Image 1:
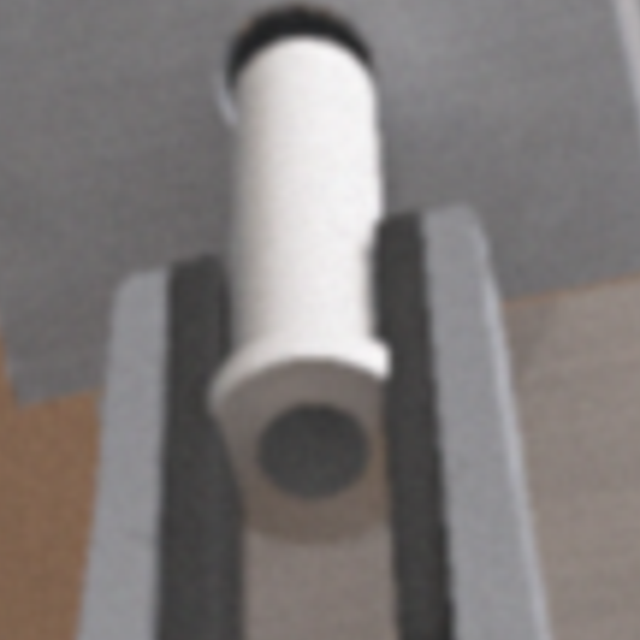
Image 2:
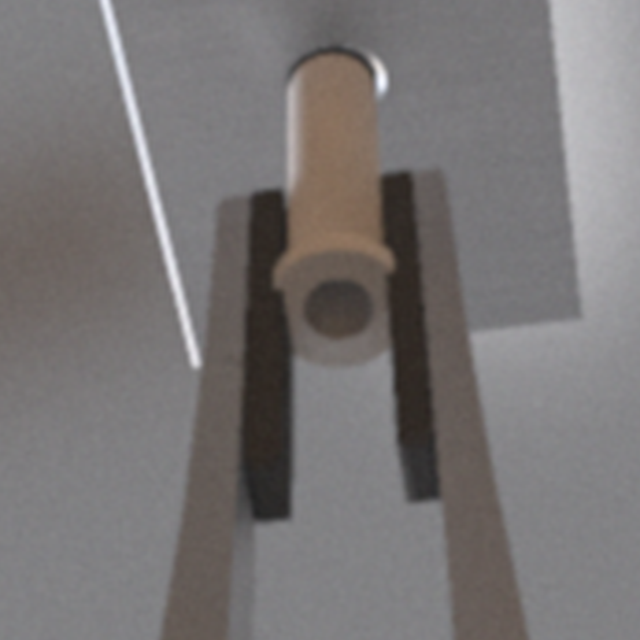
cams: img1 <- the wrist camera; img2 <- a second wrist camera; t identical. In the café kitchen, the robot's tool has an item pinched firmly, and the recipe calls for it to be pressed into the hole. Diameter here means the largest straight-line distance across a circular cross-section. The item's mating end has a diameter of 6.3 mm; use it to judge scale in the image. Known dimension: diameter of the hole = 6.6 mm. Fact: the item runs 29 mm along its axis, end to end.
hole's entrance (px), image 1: (297,79)
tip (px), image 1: (302,104)
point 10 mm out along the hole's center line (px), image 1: (288,124)
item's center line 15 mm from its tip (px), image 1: (307,266)
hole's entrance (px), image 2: (334,83)
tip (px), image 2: (332,93)
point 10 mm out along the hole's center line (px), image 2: (340,178)
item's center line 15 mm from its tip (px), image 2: (335,194)
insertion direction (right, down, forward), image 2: [-0.05, -0.63, 0.78]
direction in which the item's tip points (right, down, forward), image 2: [-0.02, -0.40, 0.92]
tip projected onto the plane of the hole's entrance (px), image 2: (331,75)
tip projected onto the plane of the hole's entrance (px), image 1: (304,96)
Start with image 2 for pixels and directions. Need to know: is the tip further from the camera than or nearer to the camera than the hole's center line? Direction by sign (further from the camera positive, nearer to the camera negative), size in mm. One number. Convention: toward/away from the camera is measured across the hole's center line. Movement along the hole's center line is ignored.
-1
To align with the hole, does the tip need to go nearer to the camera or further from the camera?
further
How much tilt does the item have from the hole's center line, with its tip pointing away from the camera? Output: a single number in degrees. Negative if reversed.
+15
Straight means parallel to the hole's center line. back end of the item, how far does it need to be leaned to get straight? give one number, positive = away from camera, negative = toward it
+15°
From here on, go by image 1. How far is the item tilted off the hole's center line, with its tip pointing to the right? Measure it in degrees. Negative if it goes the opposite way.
-3
